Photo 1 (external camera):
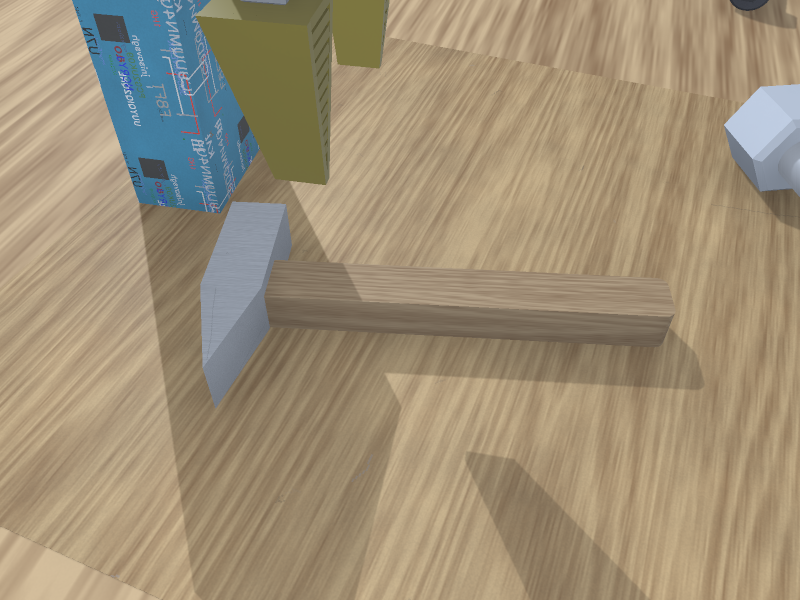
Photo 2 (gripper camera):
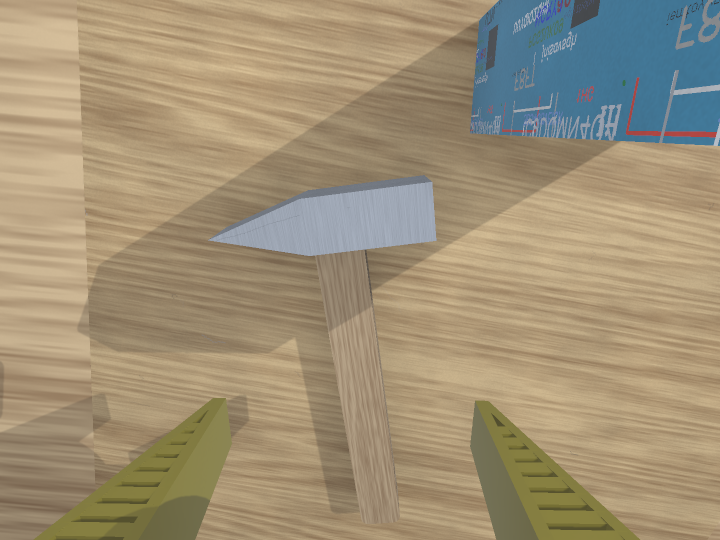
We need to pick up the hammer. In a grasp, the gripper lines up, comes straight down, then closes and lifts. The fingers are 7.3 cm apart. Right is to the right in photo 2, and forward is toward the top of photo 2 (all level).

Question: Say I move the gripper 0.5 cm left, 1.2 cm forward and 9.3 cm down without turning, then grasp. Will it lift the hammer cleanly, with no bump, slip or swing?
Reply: Yes.

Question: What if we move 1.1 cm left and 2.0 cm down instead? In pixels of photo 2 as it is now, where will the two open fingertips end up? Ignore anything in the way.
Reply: (215, 381) and (425, 383)

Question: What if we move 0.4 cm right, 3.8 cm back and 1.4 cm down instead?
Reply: (263, 481) and (464, 484)

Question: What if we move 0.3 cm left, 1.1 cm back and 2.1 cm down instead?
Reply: (243, 407) and (447, 409)

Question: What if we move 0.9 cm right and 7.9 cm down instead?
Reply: (301, 310) and (452, 311)

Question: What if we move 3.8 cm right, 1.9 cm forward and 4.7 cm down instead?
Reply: (357, 300) and (544, 301)
